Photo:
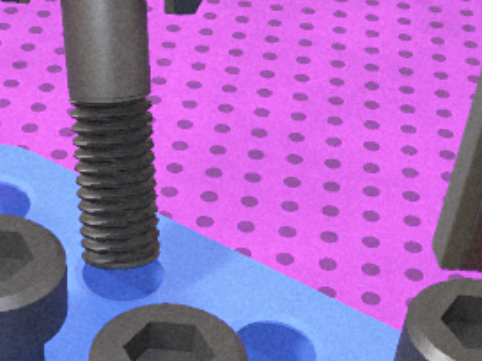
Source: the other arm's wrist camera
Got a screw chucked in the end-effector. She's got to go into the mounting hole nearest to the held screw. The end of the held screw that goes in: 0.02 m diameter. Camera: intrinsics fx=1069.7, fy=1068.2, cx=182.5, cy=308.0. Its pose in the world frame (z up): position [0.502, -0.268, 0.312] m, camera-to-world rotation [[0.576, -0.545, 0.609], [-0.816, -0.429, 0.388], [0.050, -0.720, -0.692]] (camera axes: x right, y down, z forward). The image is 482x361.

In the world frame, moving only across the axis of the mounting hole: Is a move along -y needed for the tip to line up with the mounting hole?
No

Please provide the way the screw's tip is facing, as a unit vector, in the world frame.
[-0.24, -0.28, -0.93]

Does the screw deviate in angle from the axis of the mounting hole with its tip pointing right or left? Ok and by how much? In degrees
Right, 4°

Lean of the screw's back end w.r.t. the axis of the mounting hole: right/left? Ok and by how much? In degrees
Left, 4°

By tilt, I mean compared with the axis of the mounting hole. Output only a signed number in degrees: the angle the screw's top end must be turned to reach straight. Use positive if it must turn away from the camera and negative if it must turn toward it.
-21

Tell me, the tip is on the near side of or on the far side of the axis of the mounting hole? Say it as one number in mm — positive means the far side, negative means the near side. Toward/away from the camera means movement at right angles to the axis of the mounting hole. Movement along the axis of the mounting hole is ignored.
-6.1

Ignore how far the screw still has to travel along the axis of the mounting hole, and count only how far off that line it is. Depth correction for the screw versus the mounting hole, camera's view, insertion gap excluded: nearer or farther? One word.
farther

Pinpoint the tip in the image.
[121, 256]

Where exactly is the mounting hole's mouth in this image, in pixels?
[123, 270]

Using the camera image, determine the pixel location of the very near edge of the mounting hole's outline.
[122, 298]

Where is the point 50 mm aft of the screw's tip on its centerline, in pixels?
[107, 53]

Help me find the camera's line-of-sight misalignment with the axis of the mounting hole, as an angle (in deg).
48°

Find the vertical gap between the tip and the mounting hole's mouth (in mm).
9.9 mm

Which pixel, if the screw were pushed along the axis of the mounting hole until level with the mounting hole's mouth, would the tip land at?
[121, 286]

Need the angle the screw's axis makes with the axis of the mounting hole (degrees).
21°
